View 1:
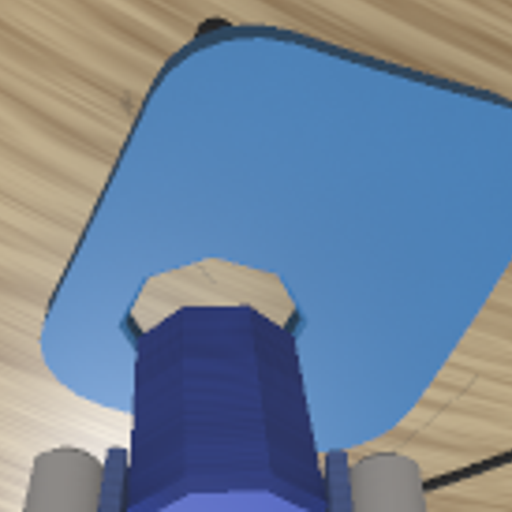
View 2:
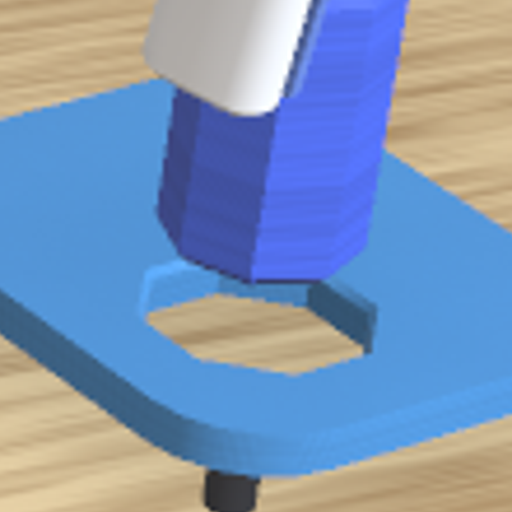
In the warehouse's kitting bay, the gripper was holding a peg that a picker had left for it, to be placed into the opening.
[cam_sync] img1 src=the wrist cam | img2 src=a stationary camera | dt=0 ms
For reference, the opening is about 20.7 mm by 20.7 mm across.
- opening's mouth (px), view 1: (213, 325)
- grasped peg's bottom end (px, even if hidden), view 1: (215, 354)
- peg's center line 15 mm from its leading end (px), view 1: (220, 437)
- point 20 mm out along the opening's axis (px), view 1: (220, 430)
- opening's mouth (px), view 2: (257, 310)
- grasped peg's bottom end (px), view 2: (258, 242)
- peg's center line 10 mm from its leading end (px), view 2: (273, 148)
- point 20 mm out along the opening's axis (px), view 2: (288, 123)
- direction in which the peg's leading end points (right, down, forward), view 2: [-0.07, 0.84, 0.53]
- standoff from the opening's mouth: 7.1 mm
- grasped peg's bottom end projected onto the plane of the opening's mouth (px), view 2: (248, 307)
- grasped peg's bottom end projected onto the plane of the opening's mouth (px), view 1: (213, 320)
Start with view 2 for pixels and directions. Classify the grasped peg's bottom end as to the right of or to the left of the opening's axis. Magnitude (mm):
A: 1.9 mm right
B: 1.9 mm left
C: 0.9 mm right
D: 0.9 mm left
D
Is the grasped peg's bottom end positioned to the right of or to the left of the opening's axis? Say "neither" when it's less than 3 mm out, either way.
neither
